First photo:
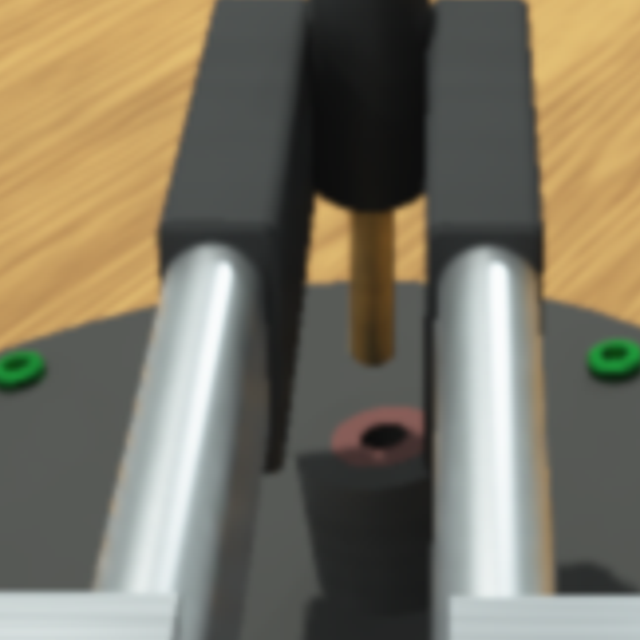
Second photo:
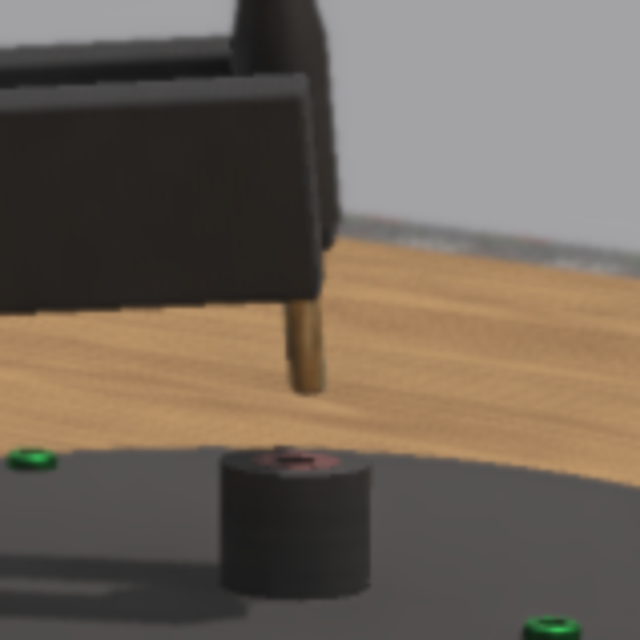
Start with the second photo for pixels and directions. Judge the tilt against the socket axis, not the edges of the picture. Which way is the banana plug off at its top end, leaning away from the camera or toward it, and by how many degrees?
Toward the camera, 7.5°
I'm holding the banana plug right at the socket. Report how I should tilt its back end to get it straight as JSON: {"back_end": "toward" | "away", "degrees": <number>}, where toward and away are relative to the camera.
{"back_end": "away", "degrees": 7.5}
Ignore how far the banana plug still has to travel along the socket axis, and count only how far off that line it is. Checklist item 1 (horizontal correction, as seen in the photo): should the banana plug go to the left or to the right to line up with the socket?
Left
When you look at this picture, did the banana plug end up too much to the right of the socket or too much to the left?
right
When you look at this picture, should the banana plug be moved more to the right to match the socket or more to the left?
left
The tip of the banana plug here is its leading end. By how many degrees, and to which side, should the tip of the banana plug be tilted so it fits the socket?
5.7° to the left
